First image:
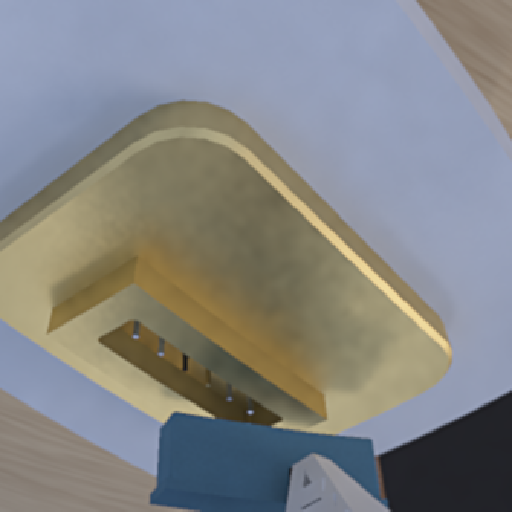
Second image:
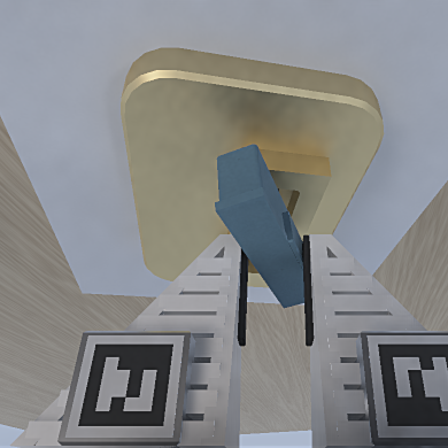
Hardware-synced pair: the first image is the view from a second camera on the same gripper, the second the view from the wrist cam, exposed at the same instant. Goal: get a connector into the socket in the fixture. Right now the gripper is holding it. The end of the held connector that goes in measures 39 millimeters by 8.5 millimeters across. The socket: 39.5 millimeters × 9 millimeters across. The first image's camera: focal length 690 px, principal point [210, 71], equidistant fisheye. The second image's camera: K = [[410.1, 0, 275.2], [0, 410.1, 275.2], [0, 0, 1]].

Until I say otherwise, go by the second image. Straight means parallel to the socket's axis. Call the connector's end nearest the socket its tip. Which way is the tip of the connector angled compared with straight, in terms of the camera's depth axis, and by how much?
Away from the camera, 3°
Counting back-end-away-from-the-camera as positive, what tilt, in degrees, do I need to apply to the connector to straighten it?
3 degrees
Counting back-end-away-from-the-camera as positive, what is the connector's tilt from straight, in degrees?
-3 degrees
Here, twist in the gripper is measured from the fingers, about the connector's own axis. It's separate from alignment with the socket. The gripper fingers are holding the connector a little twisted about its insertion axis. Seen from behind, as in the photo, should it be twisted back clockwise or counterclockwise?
Clockwise
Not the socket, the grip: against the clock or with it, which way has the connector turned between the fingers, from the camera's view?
against
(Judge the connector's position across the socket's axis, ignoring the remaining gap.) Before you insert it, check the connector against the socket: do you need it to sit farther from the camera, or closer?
Farther
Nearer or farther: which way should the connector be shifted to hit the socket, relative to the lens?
Farther
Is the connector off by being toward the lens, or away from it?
Toward the lens, 17 mm.
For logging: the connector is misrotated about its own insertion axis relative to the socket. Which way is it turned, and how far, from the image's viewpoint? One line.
counterclockwise 29 degrees
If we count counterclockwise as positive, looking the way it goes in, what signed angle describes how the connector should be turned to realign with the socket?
-29°
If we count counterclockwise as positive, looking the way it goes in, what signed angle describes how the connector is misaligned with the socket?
29°
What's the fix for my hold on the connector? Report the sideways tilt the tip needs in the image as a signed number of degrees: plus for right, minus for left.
5°
